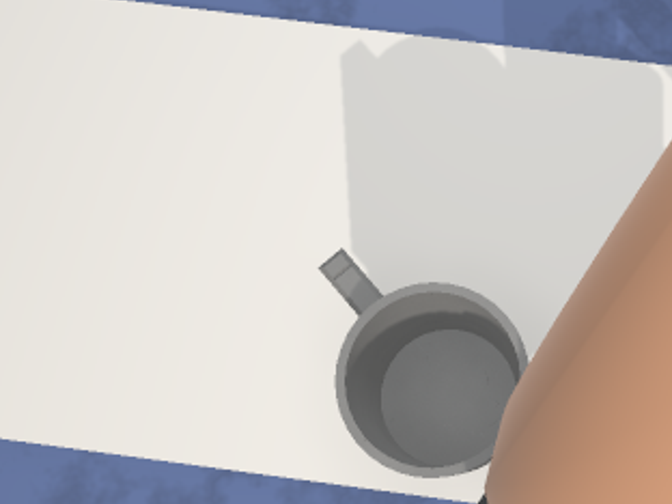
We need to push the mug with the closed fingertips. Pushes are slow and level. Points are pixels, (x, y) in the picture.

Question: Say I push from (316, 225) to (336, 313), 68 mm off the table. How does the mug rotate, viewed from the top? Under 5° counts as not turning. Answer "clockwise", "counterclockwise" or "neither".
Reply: counterclockwise
